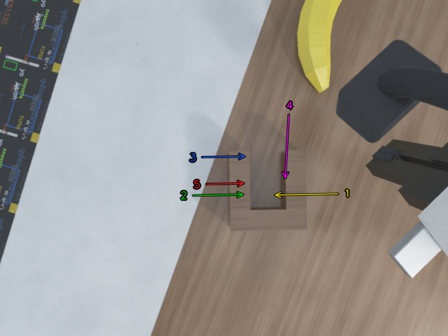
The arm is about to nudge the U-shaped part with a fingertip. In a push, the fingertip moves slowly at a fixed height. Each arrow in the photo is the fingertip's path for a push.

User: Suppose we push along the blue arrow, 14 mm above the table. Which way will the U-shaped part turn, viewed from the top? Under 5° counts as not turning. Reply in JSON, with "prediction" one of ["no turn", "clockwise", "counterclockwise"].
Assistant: {"prediction": "clockwise"}
